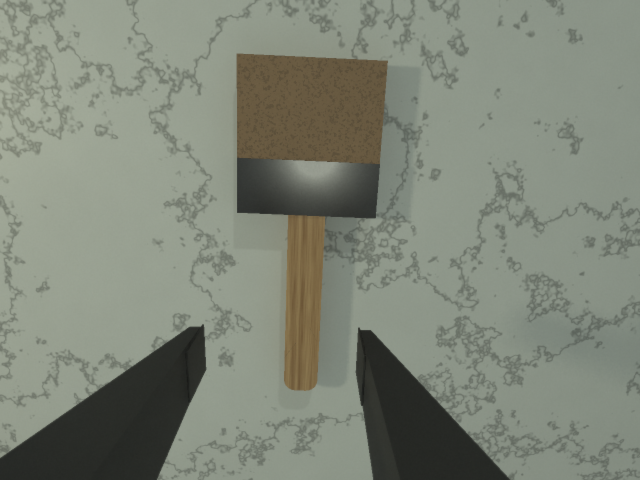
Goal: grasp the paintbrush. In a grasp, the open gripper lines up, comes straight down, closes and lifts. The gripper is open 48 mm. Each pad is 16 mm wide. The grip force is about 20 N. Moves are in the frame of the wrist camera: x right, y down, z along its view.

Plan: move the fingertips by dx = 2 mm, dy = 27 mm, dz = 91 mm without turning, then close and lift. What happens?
It's held firmly, and lifts cleanly.

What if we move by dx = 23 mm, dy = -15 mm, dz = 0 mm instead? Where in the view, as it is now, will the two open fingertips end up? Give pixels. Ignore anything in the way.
(279, 298) and (430, 301)
